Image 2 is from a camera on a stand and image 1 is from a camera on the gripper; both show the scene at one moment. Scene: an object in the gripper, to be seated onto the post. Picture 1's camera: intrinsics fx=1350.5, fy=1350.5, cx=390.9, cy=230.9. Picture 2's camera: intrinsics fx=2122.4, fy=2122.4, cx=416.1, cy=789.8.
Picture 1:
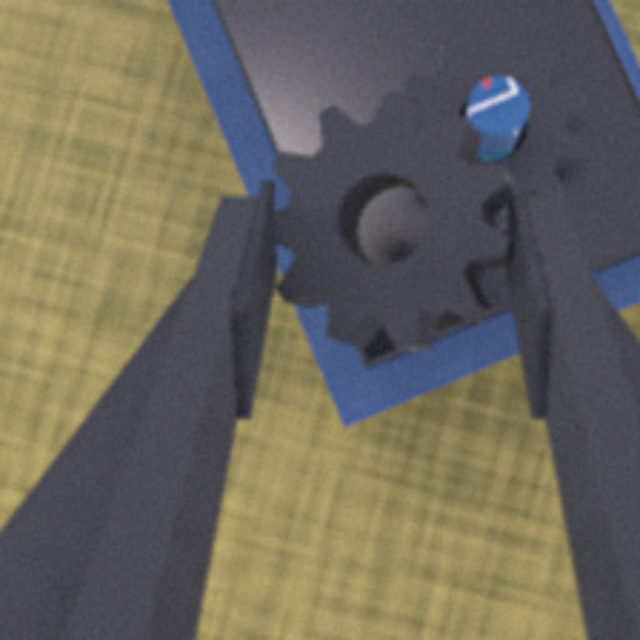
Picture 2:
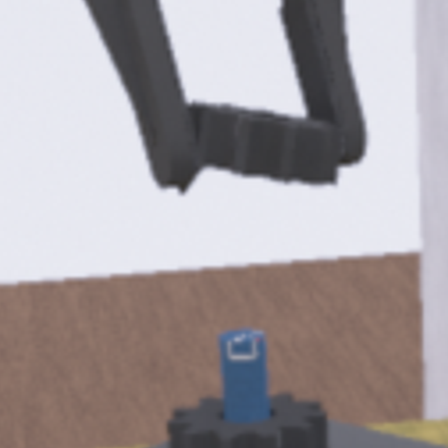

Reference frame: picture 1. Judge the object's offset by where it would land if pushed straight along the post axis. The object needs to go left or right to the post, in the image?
Right
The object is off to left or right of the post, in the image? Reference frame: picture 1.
Left
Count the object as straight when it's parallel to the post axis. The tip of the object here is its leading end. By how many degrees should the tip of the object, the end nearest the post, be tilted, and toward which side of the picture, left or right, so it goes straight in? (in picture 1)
13° to the left
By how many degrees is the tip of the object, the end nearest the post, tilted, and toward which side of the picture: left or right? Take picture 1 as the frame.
13° to the right
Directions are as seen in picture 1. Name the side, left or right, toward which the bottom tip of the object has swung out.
right
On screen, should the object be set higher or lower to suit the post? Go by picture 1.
higher
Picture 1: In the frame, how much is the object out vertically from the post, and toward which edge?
20.9 mm, toward the bottom edge
